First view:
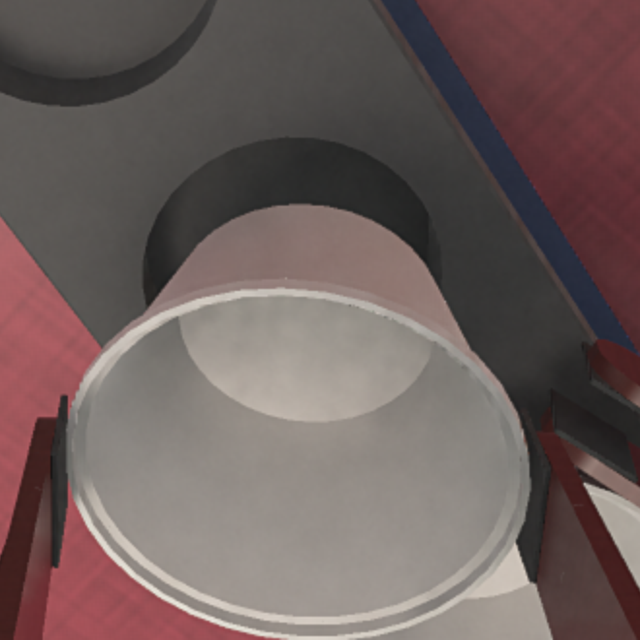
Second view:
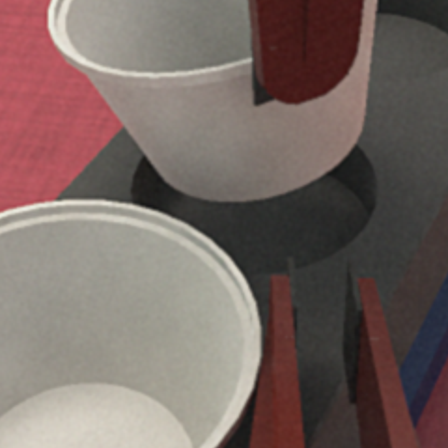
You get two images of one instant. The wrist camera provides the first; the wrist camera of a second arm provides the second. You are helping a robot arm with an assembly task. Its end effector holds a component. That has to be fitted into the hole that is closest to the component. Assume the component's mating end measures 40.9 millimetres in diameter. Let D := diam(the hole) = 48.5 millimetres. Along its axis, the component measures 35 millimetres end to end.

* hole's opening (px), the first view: (291, 277)
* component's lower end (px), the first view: (306, 318)
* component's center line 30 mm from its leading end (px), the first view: (293, 454)
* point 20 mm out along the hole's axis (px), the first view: (300, 337)
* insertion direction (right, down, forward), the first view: [0.03, -0.34, 0.94]
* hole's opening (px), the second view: (253, 183)
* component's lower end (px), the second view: (256, 128)
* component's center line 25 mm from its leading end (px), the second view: (227, 19)
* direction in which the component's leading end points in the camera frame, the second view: [0.24, 0.83, 0.51]
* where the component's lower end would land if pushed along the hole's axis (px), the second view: (258, 187)
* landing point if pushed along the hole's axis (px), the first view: (299, 275)
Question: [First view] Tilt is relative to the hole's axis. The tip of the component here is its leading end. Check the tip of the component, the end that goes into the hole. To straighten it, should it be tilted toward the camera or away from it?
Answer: Away from it
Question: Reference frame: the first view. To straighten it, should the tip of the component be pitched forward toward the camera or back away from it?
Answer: The tip should be pitched back away from the camera.
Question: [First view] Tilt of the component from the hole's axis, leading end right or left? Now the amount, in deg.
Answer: right, 8.4°
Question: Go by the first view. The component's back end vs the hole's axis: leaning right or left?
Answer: left
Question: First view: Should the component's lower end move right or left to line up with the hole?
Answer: left
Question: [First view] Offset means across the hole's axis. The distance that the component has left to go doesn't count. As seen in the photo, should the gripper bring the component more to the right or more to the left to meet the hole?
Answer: It should bring it more to the left.
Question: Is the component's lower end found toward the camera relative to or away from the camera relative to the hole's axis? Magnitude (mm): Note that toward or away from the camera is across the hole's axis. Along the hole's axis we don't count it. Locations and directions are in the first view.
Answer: toward, 0.1 mm
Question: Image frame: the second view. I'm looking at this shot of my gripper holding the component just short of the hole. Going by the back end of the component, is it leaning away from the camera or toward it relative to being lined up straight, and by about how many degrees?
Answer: Away from the camera, 1.9°
